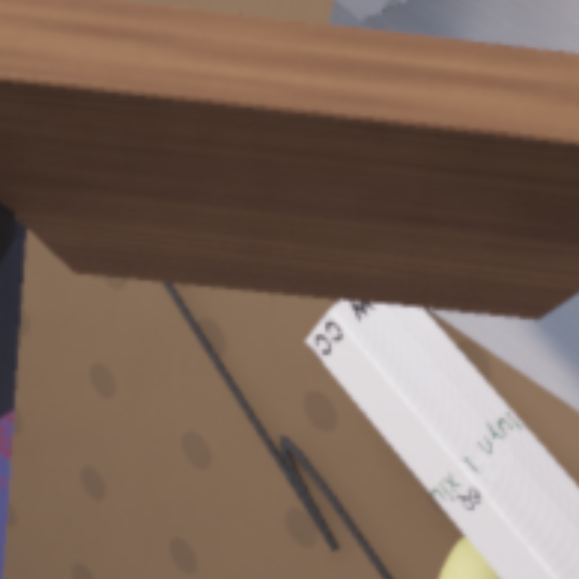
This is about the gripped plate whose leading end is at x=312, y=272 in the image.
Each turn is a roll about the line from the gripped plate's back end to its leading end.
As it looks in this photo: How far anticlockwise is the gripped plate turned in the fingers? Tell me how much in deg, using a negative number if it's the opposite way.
-5

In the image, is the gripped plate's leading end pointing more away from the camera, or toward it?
away

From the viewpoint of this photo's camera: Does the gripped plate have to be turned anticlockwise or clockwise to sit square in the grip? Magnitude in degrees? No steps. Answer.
anticlockwise, 5°

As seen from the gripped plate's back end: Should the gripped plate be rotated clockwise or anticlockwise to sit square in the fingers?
anticlockwise
